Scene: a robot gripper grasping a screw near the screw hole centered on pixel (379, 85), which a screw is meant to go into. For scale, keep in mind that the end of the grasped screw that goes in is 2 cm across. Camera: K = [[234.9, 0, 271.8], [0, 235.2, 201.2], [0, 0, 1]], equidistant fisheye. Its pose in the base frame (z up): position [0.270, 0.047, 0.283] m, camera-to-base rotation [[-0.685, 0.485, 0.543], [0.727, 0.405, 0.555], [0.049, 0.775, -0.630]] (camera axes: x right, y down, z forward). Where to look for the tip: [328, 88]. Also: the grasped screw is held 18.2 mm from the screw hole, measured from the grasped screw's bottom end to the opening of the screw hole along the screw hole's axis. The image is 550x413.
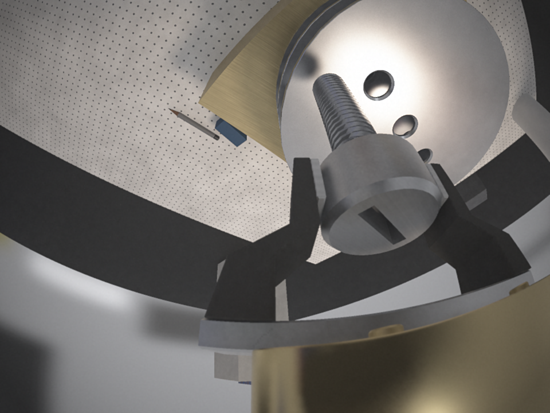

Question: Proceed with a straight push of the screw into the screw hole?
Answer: No. Tilt the screw's back end 2.6° right, pivoting on its tip. Shift the screw 41.5 mm right and 2.5 mm down in the image. Then push it straight in.

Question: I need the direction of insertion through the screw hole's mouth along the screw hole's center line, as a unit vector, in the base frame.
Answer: [0.00, 0.00, -1.00]

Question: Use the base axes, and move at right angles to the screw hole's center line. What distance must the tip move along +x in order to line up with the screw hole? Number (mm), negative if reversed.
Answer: -26.7

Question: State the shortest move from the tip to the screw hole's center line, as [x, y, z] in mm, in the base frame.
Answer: [-26.7, 31.8, 0.0]
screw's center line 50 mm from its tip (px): [352, 137]
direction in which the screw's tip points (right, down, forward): [0.00, -0.78, 0.63]
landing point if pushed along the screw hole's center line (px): [321, 77]
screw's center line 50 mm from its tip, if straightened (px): [357, 138]
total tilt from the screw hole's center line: 2.6°
